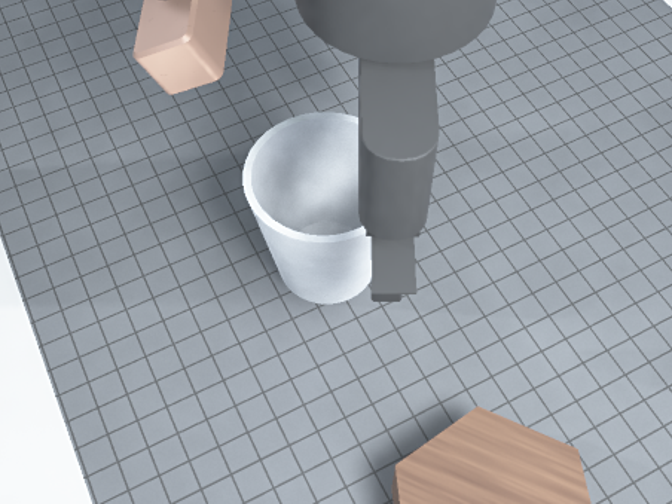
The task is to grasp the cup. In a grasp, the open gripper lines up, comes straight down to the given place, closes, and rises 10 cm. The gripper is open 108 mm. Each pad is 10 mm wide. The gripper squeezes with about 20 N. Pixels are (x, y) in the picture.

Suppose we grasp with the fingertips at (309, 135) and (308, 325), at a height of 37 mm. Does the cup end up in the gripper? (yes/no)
yes
